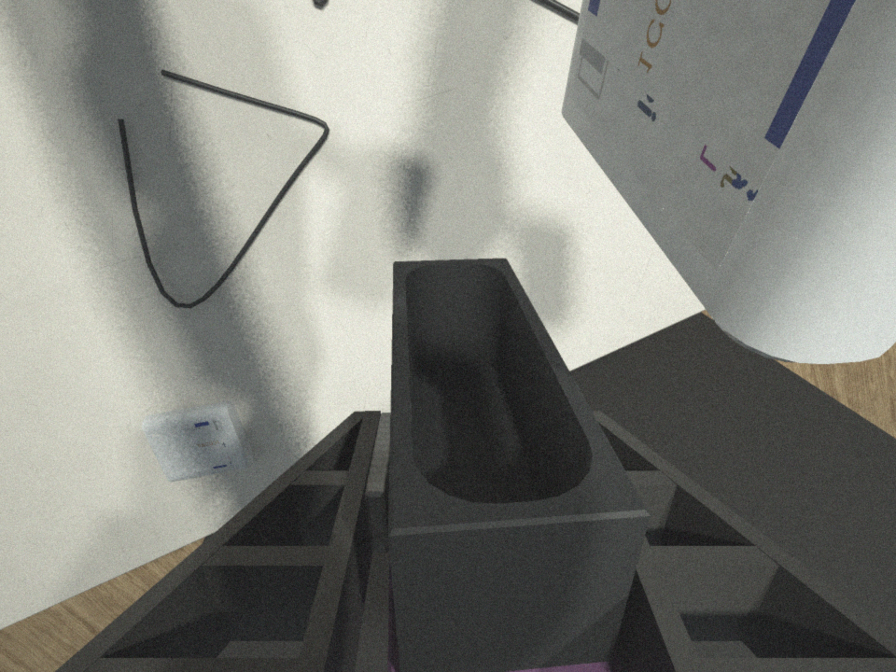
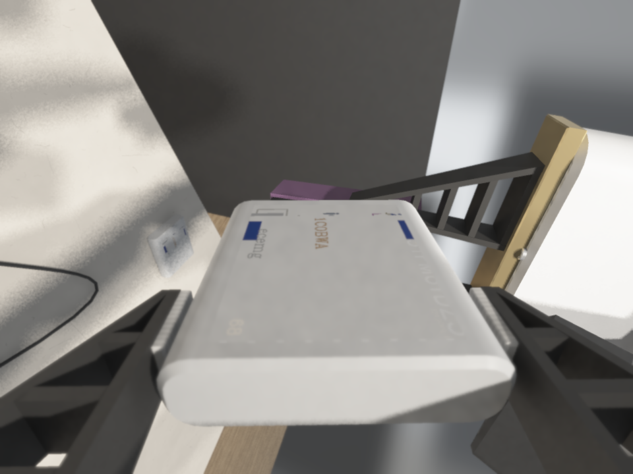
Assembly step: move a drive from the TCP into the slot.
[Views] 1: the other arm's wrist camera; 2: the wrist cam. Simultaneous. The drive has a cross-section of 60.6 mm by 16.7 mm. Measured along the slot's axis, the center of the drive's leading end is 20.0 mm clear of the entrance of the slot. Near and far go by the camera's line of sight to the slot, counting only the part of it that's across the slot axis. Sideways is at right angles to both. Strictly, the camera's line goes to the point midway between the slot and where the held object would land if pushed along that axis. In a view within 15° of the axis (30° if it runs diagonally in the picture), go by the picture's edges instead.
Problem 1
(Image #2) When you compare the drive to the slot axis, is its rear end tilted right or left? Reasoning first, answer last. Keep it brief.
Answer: Leading end at (324, 221)
50 mm back along its center line: (332, 327)
If it were straight, that would be at (269, 323)
The difference has a component of 58.3 px right
At about 4.72 px/mm, that's 58.3 / 4.72 = 12.4 mm
Its rear end leans asin(12.4 / 50) = 14° that way, so its leading end points left
Answer: Right

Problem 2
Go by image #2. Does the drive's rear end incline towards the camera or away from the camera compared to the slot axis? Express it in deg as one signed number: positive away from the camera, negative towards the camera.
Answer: -6

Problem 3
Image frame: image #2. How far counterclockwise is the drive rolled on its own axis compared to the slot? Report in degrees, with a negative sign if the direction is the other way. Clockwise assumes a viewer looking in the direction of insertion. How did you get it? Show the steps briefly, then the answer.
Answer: Across its leading end, its midline runs from (237, 222) to (410, 221)
Matched to the slot, that would run from (237, 219) to (410, 224)
So it's rolled about 2° counterclockwise
Answer: 2

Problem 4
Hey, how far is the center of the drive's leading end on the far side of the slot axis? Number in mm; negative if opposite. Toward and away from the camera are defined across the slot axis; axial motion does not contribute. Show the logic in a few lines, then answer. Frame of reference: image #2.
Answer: Image #2: leading end at (324, 221), slot at (329, 254)
Image #1: leading end at (675, 198), slot at (472, 337)
Let g be the gap along the axis, d the offset away from image #2's camera, and s the offset to the right in image #2
s ≈ -6.9 mm
In image #2 it looks -9.5 mm out along the axis: 0.56 g + 0.83 d + 0.03 s = -9.5
In image #1 it looks 18.6 mm out along the axis: 0.88 g + 0.09 d - 0.47 s = 18.6
Solving: g = 20.0 mm, d = -24.7 mm
Answer: -24.7

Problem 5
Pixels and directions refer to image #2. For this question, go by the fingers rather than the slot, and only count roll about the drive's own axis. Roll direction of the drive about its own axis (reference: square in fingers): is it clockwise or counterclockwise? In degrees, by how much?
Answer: 0°

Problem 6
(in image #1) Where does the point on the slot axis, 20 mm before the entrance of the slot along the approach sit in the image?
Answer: (475, 200)

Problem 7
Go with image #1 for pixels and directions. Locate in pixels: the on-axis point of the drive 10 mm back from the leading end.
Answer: (706, 119)

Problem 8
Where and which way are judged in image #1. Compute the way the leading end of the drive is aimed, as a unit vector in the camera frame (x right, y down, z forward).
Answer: [-0.04, 0.72, 0.70]

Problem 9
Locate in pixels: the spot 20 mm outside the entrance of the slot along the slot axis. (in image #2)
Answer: (317, 282)

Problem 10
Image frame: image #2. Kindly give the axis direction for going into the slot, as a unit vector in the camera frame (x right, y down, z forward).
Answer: [0.25, -0.48, 0.84]

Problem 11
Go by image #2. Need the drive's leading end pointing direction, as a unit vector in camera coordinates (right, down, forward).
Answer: [-0.02, -0.49, 0.87]

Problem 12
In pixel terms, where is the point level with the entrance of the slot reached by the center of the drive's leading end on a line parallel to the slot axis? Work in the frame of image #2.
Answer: (337, 198)

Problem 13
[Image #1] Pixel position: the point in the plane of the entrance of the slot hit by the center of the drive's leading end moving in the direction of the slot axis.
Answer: (646, 335)
